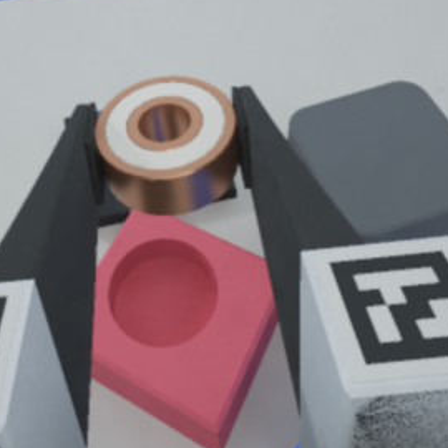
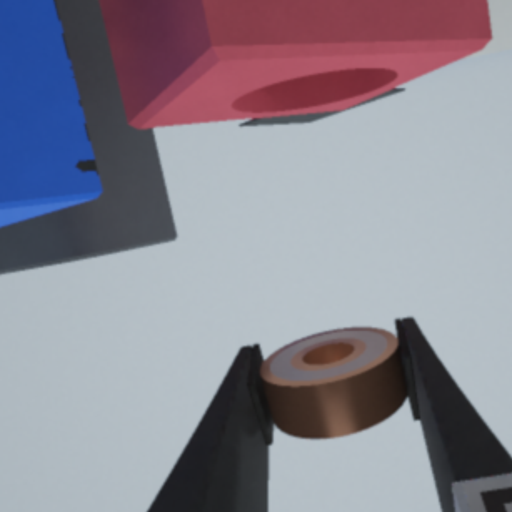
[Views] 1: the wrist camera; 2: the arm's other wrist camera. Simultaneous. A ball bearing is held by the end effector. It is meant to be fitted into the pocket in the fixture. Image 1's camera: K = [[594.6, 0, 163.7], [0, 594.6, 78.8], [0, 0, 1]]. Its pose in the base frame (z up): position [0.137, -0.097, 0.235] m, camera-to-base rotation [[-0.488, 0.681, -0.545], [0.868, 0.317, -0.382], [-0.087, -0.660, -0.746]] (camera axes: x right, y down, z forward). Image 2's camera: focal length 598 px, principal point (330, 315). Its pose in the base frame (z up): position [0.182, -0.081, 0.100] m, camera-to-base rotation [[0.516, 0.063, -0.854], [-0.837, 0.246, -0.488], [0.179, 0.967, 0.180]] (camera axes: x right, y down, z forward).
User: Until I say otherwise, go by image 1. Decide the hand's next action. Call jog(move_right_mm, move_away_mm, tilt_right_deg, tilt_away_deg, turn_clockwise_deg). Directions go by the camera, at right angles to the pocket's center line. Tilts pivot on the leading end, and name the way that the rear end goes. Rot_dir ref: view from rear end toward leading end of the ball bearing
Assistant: jog(-7.4, -7.2, 1, -7, 0)
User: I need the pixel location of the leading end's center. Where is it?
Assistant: (171, 159)
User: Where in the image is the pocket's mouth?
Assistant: (162, 289)
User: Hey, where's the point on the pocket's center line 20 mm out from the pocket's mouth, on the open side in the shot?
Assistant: (155, 256)
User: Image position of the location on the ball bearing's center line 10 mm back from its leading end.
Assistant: (165, 127)
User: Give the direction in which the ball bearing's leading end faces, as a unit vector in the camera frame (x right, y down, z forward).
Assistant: [0.13, 0.74, 0.66]
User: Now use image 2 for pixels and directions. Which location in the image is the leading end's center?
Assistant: (328, 353)
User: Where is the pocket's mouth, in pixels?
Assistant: (314, 92)
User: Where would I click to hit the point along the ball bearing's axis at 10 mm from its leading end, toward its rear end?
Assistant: (338, 397)
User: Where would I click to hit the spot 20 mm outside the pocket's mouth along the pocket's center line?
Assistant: (334, 206)
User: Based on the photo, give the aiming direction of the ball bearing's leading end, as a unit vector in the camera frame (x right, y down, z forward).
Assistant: [-0.22, -0.93, -0.30]
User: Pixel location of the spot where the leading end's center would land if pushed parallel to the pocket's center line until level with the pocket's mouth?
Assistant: (281, 106)
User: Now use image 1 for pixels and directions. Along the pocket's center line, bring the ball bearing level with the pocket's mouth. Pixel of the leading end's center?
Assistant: (185, 259)
